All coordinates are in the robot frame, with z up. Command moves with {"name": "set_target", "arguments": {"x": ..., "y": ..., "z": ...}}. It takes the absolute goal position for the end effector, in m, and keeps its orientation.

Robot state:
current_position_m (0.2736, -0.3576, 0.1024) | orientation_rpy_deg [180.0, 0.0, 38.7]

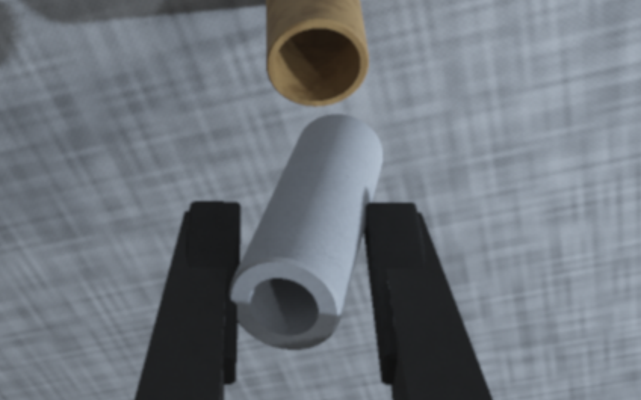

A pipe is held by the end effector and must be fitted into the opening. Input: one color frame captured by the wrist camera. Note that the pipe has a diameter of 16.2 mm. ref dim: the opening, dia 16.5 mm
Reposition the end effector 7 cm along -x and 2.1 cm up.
{"name": "set_target", "arguments": {"x": 0.2036, "y": -0.3576, "z": 0.1234}}
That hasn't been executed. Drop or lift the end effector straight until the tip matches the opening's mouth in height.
{"name": "set_target", "arguments": {"x": 0.2736, "y": -0.3576, "z": 0.0882}}
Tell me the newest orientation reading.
[180.0, 0.0, 38.7]
